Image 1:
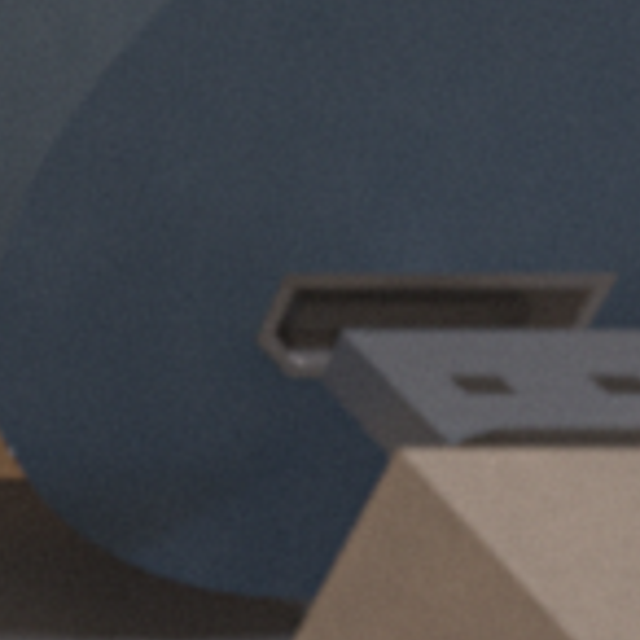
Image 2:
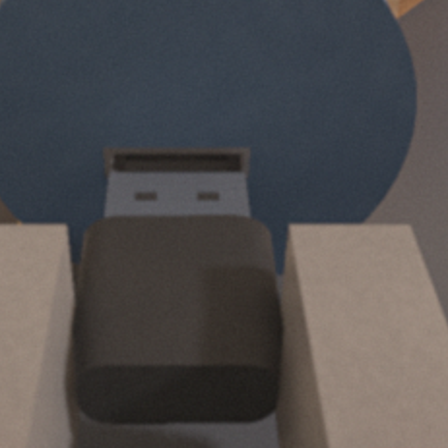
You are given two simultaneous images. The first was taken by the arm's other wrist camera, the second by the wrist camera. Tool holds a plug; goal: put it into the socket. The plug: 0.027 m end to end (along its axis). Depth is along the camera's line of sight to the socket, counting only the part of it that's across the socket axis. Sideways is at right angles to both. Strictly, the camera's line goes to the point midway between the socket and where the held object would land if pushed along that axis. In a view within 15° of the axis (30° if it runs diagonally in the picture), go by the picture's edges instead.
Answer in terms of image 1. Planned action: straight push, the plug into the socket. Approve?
Yes. It's lined up and straight, so guide it straight in.
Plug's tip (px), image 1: (469, 367)
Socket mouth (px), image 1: (424, 326)
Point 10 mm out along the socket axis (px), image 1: (561, 460)
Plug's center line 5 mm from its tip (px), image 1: (540, 435)
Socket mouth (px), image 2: (176, 170)
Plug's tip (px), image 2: (177, 188)
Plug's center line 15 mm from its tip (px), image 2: (177, 288)
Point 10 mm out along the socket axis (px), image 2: (176, 229)
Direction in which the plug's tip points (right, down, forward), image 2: [0.00, -0.58, 0.81]
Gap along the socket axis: 3.4 mm
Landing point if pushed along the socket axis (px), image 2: (177, 169)
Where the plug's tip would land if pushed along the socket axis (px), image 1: (425, 324)
